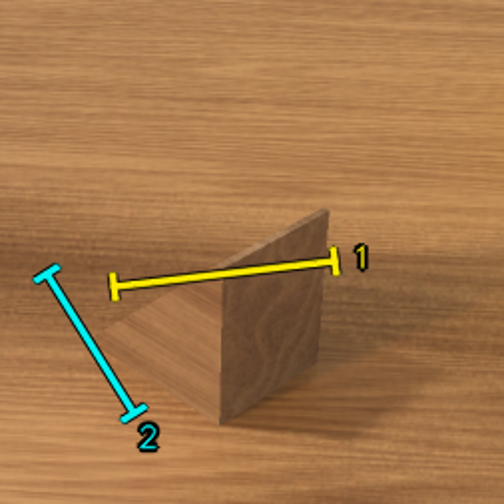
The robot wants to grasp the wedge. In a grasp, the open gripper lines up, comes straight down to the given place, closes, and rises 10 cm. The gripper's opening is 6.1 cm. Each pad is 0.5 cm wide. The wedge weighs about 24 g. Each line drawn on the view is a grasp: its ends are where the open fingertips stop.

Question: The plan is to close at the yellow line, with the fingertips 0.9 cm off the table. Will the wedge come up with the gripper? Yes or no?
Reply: No
